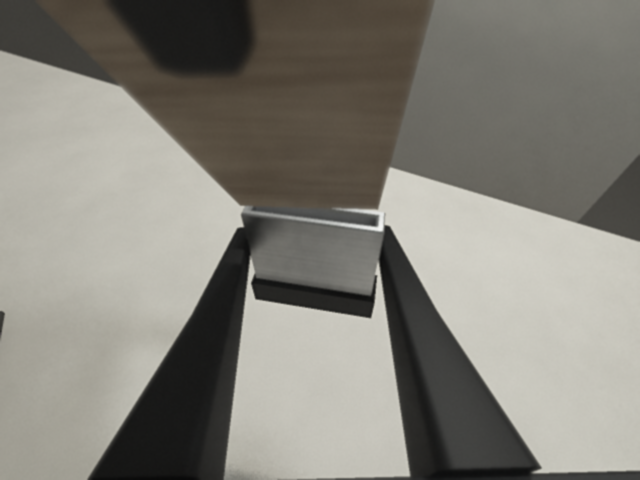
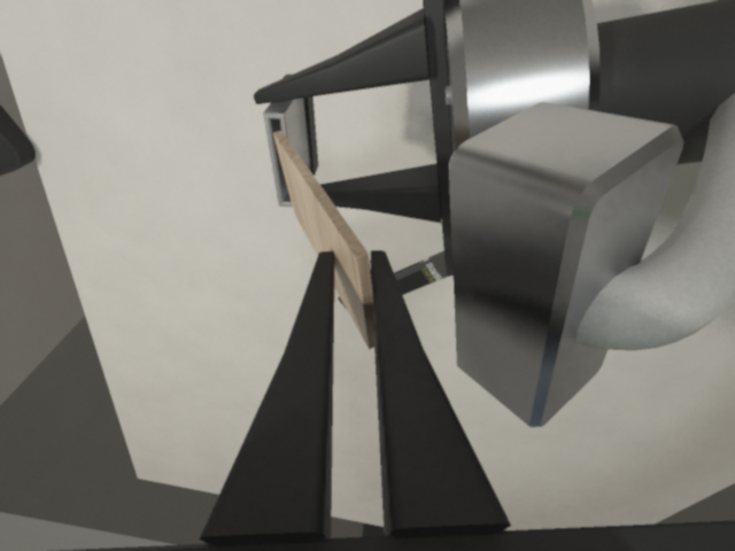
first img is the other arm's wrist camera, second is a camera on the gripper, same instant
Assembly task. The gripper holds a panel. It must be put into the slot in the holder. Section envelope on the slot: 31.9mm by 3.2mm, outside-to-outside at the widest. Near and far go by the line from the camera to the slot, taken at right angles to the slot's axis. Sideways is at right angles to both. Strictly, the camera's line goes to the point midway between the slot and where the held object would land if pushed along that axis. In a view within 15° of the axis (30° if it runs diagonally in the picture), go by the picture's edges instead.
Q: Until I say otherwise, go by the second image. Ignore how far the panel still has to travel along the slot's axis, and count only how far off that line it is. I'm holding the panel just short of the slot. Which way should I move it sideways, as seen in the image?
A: Left.
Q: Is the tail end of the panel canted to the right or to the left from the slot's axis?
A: Right
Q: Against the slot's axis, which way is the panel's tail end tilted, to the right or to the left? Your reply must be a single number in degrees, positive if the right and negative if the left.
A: +24
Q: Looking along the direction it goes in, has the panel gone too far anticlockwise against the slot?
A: Yes
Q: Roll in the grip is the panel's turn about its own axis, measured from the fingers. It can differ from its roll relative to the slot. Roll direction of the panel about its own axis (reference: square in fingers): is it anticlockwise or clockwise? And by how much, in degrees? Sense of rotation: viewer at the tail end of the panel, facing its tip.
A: Anticlockwise, 6 deg
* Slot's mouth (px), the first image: [313, 212]
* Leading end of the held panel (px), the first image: [308, 202]
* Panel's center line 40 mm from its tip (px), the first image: [265, 86]
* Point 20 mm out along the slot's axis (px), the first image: [311, 143]
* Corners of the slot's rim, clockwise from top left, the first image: [254, 200], [377, 216], [376, 225], [250, 208]
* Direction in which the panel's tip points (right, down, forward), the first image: [0.09, 0.22, 0.97]
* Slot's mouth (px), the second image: [281, 164]
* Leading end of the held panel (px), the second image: [288, 175]
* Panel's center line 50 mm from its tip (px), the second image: [340, 261]
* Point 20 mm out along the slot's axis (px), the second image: [265, 193]
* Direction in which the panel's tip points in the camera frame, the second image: [-0.41, -0.61, 0.68]
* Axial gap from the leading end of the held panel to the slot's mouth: 8 mm
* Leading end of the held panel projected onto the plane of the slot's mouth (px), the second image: [293, 165]
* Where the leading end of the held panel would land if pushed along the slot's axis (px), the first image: [309, 225]
